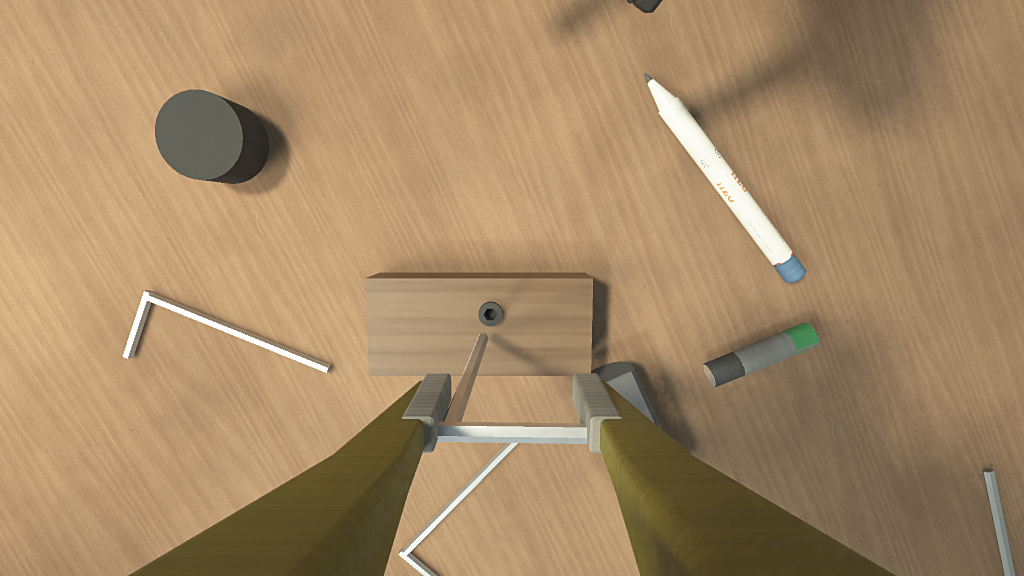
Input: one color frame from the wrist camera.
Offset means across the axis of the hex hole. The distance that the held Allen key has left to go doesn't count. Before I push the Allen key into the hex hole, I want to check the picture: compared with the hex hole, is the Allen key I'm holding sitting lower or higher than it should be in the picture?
lower

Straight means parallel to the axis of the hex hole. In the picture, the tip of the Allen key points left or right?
right

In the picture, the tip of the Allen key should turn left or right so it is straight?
left

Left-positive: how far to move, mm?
-2 mm

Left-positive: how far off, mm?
2 mm
